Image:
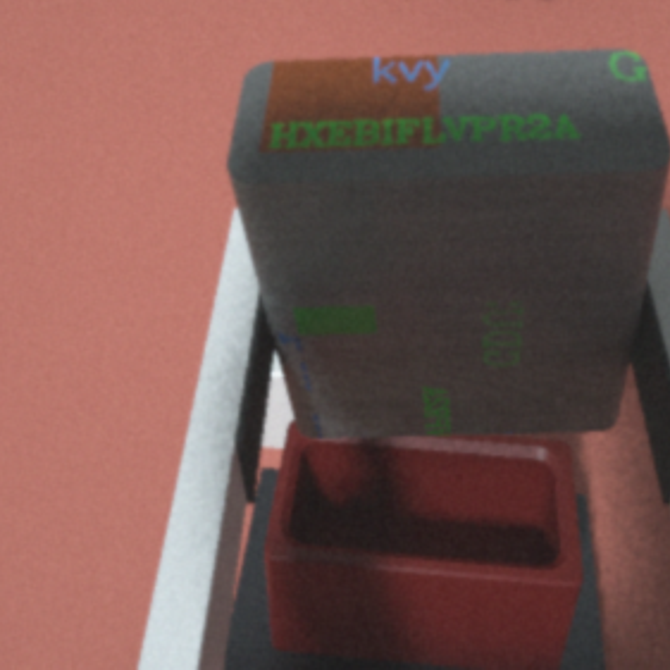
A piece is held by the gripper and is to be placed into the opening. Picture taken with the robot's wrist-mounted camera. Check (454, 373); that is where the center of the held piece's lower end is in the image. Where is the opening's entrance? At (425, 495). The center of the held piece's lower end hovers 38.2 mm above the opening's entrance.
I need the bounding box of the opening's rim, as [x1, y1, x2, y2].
[285, 434, 563, 562]

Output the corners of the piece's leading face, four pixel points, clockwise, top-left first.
(304, 321), (601, 313), (623, 431), (292, 439)

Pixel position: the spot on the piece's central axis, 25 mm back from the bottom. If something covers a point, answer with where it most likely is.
(450, 264)

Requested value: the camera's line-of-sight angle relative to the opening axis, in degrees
29

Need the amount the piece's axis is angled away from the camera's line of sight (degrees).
27

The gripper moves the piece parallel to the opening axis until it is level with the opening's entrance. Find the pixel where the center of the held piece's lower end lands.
(438, 531)

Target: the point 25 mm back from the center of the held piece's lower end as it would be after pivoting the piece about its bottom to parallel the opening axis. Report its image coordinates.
(467, 238)

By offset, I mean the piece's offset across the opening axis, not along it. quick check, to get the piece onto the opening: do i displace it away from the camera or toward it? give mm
away from the camera, 5 mm

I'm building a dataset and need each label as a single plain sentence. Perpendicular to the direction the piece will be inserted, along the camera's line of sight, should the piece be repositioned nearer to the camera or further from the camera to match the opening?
It should be repositioned further from the camera.

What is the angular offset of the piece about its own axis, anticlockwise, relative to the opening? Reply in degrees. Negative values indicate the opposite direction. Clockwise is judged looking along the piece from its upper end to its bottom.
4

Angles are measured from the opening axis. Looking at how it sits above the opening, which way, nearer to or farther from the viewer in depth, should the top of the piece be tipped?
Away from the viewer

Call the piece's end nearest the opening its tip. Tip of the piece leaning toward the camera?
No

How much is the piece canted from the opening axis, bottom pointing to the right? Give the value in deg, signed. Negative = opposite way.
4

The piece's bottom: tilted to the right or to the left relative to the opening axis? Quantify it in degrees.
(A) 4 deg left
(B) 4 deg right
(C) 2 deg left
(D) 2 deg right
B
